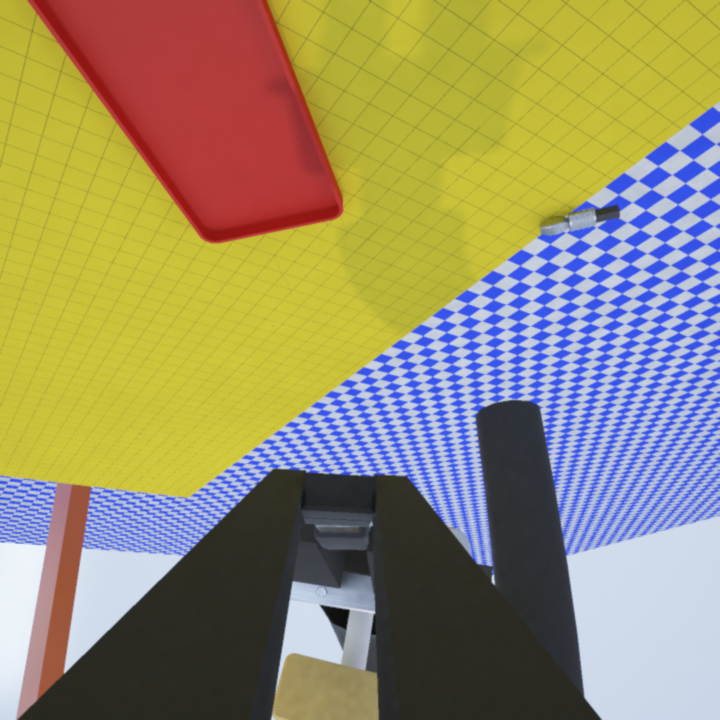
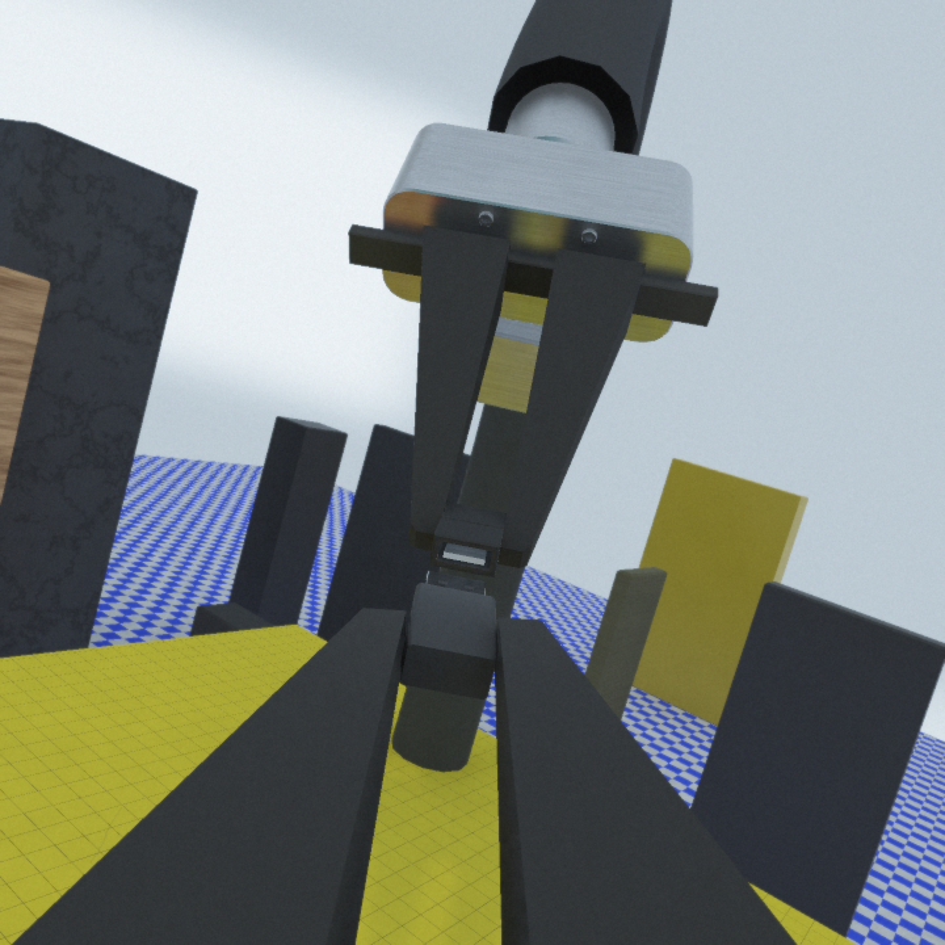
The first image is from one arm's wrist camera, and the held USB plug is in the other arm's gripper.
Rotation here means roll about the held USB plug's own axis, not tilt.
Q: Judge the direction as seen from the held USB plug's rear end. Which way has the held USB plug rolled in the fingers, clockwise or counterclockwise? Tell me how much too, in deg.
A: clockwise, 7°

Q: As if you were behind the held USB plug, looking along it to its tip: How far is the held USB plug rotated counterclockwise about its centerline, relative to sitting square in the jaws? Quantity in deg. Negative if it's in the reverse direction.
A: -7
